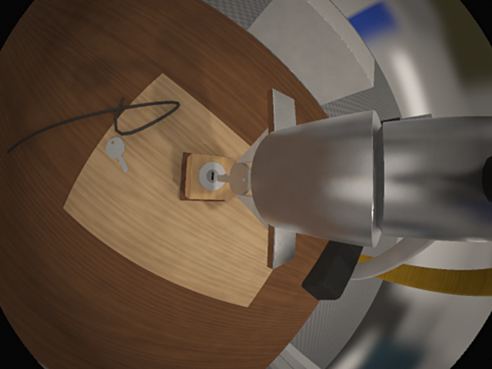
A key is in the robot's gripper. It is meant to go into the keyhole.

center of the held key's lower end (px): [217, 177]
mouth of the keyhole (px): [212, 176]
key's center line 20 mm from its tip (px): [229, 178]
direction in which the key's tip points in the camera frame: [-0.65, -0.05, 0.76]
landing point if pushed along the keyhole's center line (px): [213, 177]
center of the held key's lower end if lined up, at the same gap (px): [216, 175]
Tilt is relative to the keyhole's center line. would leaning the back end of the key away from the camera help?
no
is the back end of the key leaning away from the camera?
yes
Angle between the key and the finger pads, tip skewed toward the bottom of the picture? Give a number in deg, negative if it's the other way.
-3
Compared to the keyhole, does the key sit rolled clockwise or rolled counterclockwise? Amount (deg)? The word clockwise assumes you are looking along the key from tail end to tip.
Unclear from this view: somewhere between 15° clockwise and 17° counterclockwise. I'd look again from closer, or from another side.
